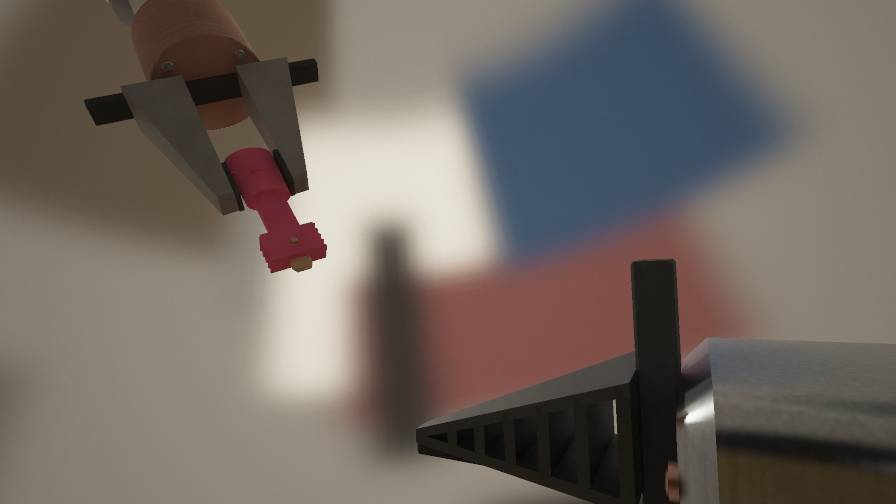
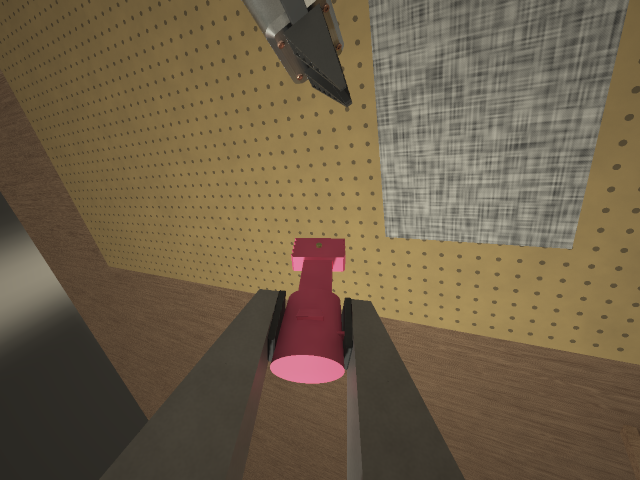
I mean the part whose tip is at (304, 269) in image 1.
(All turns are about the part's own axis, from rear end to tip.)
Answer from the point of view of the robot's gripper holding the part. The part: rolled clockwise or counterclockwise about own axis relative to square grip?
counterclockwise
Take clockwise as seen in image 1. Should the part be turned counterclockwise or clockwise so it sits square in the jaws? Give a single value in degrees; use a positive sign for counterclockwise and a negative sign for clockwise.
7
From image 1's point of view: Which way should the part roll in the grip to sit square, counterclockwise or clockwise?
counterclockwise
